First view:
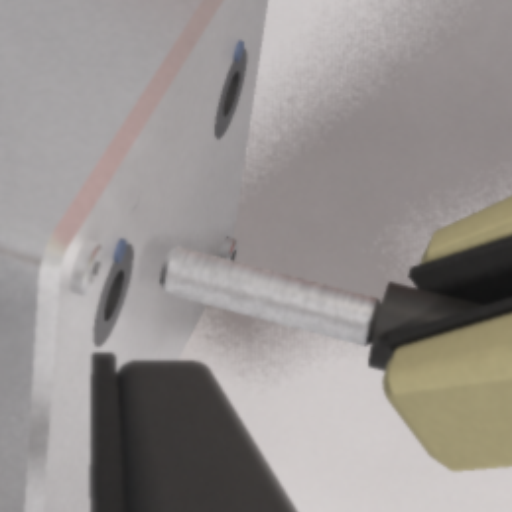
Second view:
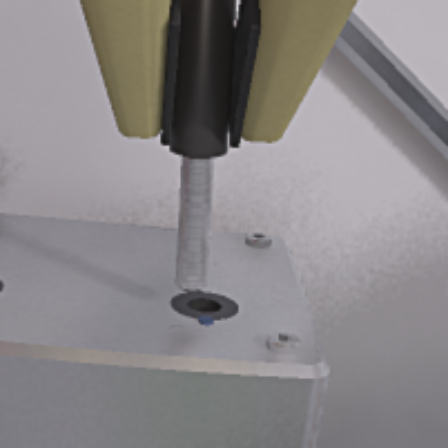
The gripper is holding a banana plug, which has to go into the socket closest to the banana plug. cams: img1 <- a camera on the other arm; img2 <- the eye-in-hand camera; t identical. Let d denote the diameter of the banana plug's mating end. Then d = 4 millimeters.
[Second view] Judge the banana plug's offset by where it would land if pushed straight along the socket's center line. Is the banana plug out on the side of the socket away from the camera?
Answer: No

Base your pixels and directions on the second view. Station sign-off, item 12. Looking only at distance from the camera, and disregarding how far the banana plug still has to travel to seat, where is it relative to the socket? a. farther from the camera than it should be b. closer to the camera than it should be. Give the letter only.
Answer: b

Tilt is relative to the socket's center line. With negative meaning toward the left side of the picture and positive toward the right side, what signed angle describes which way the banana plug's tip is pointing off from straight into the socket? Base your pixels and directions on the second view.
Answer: +2°

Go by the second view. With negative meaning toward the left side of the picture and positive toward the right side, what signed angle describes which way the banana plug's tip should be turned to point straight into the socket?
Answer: -2°

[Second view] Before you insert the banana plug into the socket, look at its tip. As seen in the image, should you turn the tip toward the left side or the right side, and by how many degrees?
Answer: The left side, 2 degrees

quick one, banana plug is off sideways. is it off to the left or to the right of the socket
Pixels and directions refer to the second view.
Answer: to the left

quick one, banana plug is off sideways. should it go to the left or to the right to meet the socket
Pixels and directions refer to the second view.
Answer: to the right

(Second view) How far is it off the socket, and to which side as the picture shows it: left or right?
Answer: 2.0 mm to the left

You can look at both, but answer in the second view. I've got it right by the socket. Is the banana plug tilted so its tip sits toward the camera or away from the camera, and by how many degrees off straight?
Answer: Tip away from the camera, 2°

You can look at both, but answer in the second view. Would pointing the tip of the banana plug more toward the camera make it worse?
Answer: No

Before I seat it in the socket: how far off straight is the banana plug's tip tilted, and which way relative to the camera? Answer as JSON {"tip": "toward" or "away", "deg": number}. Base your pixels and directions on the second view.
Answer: {"tip": "away", "deg": 2}
